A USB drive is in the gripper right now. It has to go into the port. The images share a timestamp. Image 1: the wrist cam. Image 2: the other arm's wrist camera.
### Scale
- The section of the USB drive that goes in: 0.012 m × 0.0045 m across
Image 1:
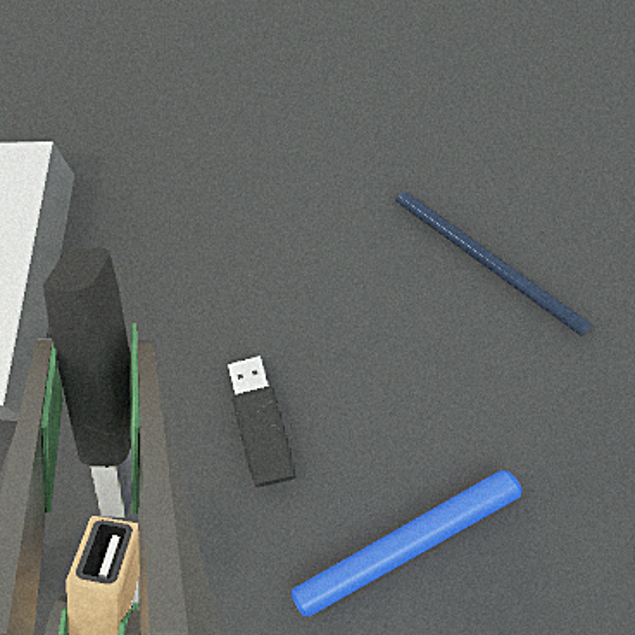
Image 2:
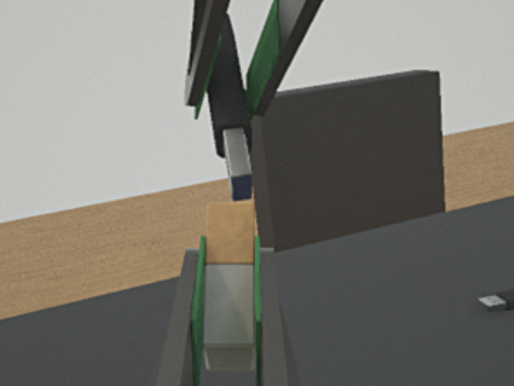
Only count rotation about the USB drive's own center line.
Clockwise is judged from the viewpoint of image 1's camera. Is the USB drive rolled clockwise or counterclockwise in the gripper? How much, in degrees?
Clockwise, 14°
